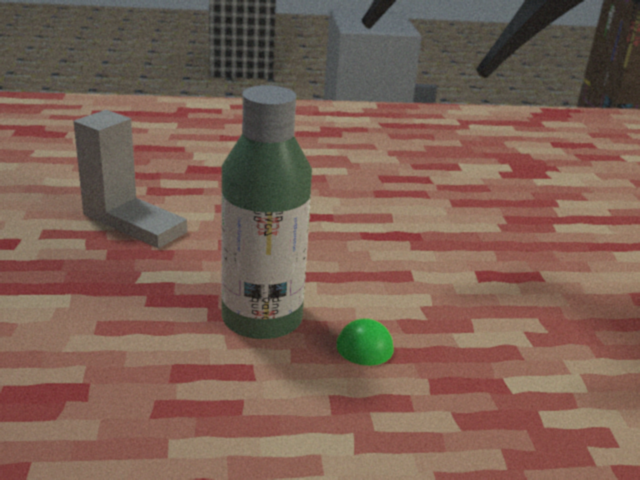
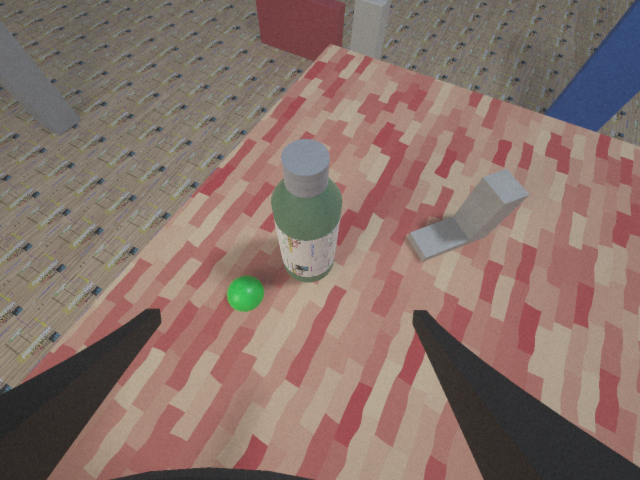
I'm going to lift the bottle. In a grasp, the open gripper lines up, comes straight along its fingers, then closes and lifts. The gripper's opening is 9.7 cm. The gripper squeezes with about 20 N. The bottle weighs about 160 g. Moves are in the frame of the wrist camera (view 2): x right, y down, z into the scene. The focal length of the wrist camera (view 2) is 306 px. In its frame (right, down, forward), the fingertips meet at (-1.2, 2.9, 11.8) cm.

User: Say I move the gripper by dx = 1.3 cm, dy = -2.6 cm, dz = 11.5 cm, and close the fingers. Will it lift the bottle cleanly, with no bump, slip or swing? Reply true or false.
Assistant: false

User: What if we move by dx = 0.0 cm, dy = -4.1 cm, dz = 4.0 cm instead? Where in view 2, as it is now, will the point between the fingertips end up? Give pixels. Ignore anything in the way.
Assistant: (295, 216)

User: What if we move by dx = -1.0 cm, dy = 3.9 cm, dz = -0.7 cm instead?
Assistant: (257, 426)

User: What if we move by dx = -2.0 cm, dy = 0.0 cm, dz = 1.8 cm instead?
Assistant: (246, 305)

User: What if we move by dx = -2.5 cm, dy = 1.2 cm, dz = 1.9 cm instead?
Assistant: (236, 331)

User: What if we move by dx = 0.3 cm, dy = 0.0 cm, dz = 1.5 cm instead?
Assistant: (298, 307)

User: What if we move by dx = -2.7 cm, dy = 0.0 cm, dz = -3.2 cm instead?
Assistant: (180, 343)

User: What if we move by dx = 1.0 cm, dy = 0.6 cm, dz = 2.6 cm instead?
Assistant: (314, 314)

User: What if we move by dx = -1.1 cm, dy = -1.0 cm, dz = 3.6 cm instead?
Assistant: (272, 277)
